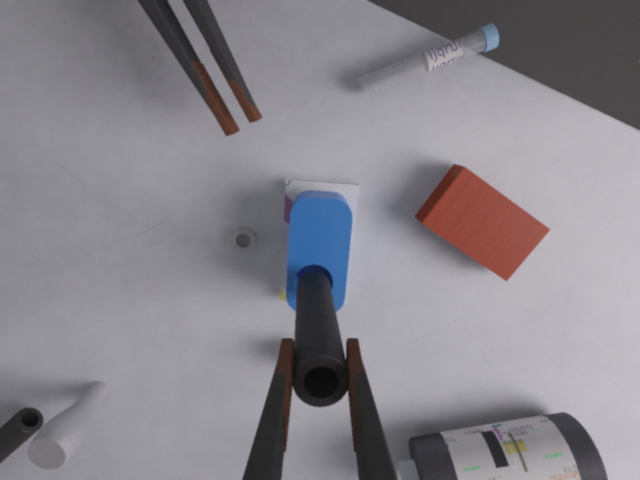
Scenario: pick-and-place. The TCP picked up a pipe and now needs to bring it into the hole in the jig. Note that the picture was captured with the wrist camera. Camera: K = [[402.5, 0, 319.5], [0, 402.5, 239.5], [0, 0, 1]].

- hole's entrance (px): [313, 282]
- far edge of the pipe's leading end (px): [313, 303]
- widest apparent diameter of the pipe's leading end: 34 px
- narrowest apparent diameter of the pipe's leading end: 32 px
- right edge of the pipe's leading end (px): [330, 287]
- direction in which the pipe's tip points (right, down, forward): [-0.04, -0.21, 0.98]
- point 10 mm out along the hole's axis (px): [313, 288]
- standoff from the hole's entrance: 7 mm
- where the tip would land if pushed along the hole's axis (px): [313, 283]
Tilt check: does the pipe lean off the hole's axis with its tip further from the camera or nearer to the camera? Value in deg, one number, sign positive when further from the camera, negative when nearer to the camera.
4
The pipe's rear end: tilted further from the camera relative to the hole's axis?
no
